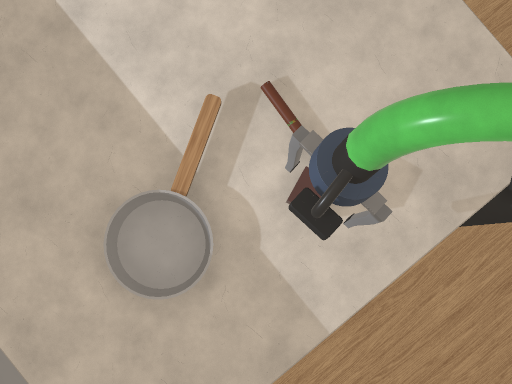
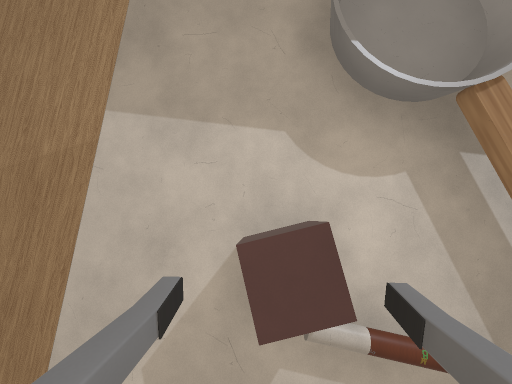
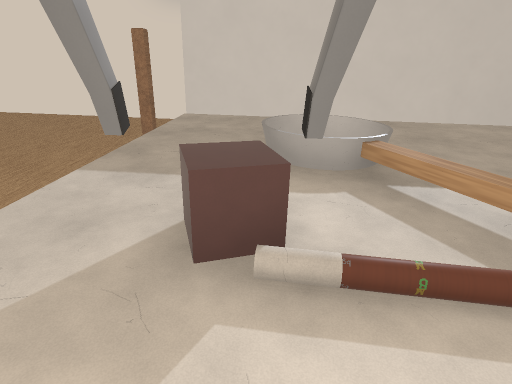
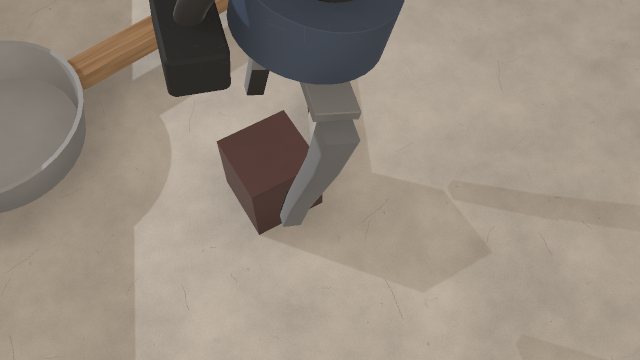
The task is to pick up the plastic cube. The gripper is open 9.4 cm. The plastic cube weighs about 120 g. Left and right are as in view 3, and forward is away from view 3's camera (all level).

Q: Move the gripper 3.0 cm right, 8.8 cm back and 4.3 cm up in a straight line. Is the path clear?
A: Yes.
